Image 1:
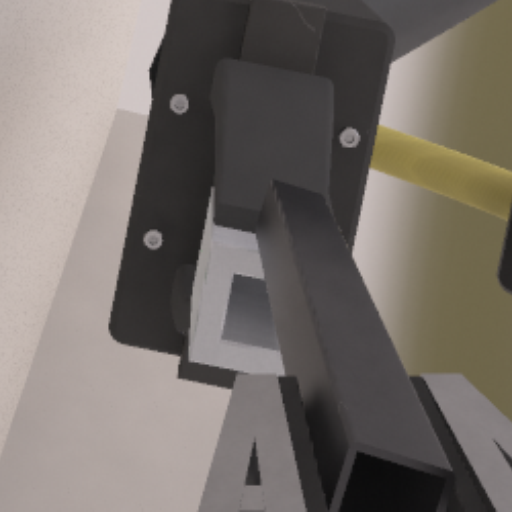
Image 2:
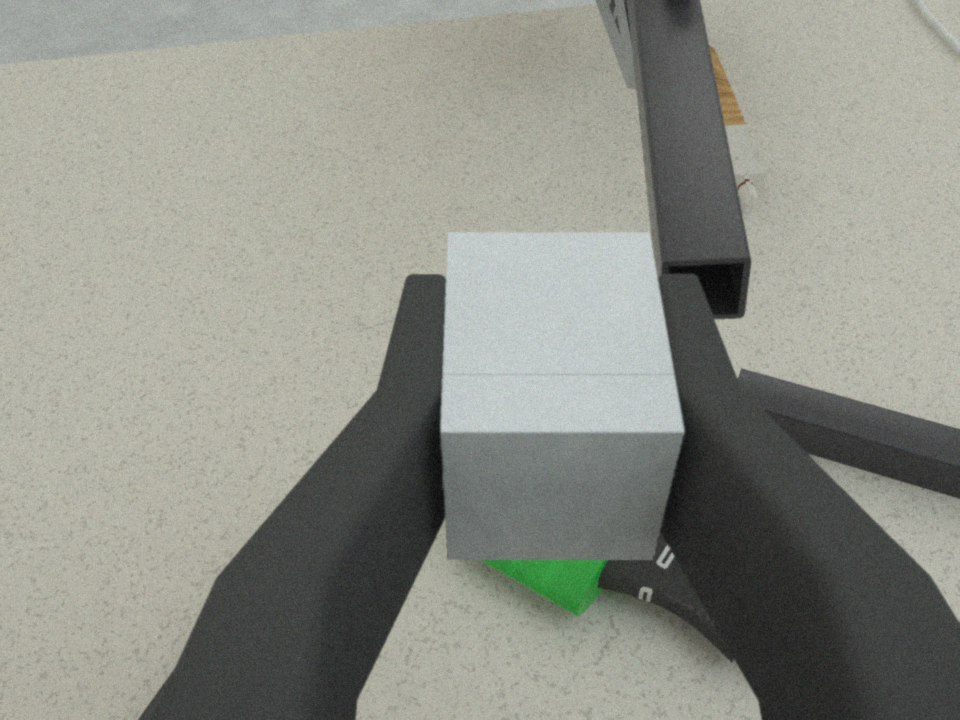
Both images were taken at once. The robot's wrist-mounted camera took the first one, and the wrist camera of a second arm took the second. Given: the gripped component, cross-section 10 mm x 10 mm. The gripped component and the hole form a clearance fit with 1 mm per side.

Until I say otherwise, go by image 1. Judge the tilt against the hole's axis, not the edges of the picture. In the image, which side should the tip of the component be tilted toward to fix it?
Right
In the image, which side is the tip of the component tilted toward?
Left
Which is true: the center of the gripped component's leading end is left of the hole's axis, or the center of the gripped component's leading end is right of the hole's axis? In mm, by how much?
7.4 mm right
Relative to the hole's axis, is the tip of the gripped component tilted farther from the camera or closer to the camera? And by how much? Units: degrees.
2° farther
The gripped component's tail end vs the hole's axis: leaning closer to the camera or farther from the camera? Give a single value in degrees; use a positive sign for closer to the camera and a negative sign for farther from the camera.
+2
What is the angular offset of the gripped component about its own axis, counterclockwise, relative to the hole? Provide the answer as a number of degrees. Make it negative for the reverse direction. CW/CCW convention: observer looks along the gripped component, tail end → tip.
-6
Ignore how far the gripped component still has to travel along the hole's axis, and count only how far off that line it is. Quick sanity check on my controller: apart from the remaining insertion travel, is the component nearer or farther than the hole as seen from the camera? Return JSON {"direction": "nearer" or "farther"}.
{"direction": "nearer"}
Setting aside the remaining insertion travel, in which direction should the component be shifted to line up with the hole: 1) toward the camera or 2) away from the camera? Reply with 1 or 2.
2
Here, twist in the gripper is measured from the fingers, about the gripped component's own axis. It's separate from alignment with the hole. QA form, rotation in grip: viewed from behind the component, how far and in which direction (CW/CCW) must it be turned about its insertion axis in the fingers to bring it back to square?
17° CCW
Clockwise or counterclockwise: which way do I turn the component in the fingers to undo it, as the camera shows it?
counterclockwise
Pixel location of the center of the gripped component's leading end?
(289, 214)
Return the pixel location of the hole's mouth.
(261, 314)
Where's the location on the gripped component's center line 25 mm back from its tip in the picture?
(309, 272)
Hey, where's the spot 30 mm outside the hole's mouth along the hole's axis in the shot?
(270, 415)
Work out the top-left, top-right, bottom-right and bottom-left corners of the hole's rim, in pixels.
(233, 274), (301, 288), (288, 354), (220, 340)
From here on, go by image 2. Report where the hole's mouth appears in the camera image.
(543, 302)
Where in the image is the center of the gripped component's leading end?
(704, 290)
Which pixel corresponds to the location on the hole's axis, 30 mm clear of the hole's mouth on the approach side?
(534, 150)
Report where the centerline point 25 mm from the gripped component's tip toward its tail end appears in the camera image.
(684, 157)
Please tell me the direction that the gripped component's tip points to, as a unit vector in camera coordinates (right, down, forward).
[-0.04, 0.76, -0.65]
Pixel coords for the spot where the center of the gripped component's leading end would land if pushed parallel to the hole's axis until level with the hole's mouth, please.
(704, 293)
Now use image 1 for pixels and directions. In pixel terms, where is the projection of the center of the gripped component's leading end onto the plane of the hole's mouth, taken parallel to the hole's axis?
(289, 213)
